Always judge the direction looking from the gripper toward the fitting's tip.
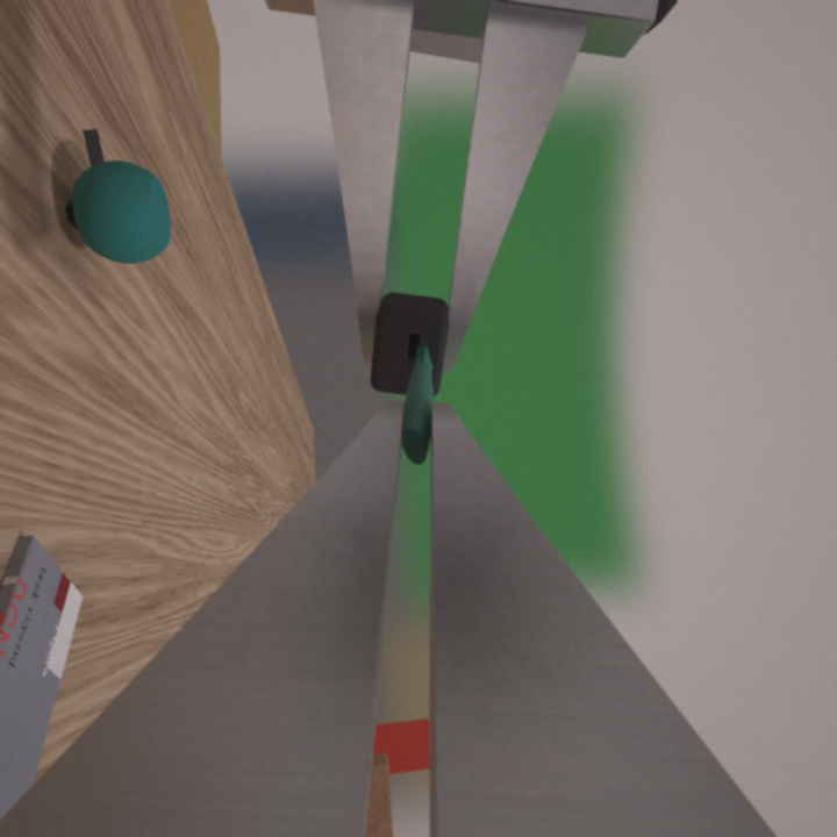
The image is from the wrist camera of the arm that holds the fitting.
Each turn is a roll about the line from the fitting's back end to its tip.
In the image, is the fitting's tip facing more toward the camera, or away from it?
Away
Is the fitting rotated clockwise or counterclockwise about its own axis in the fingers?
Counterclockwise
